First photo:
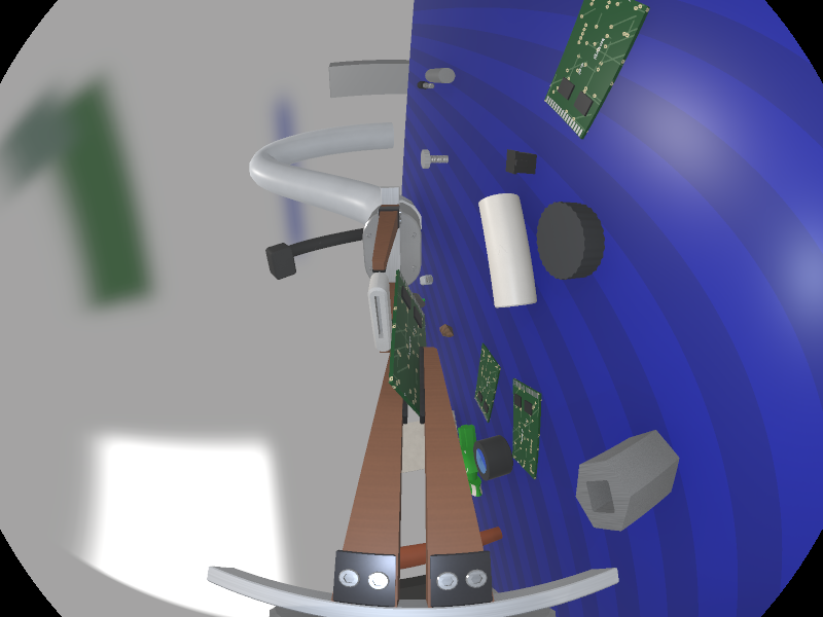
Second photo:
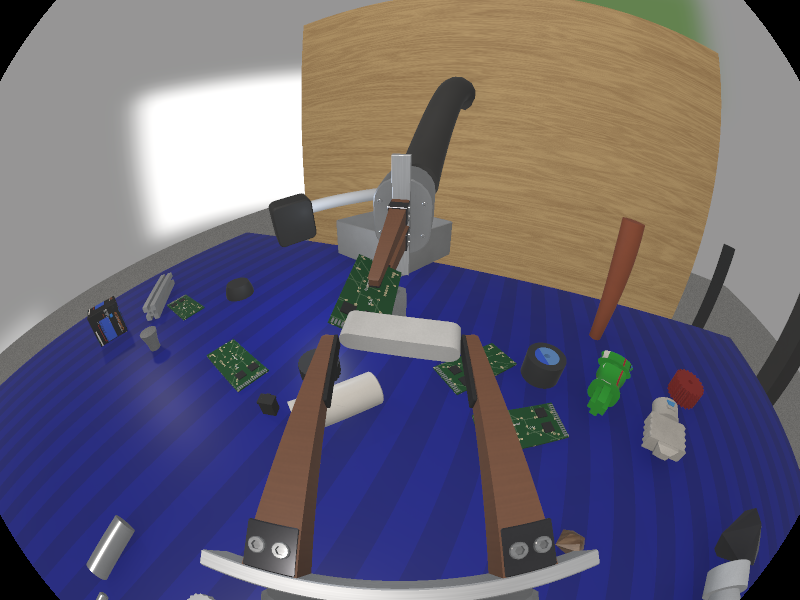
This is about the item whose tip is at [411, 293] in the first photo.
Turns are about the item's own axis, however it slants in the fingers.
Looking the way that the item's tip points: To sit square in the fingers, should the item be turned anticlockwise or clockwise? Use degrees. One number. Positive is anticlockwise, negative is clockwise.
-23.7

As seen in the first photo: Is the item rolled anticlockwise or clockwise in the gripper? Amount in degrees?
anticlockwise, 23.7°

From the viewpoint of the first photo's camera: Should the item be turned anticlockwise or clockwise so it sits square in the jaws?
clockwise

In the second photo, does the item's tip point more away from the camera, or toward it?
toward
